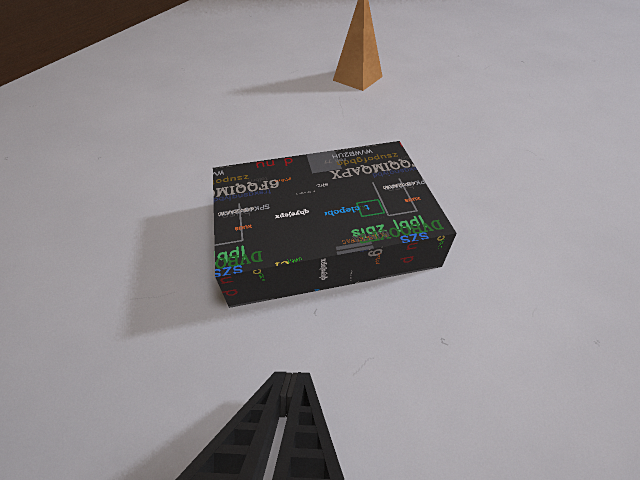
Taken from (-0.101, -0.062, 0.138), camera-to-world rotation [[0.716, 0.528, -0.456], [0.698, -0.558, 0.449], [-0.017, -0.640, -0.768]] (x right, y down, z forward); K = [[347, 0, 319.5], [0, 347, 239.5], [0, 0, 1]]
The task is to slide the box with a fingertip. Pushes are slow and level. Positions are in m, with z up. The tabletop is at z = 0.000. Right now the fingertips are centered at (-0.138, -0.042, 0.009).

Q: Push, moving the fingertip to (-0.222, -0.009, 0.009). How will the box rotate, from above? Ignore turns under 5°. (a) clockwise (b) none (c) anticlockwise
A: a
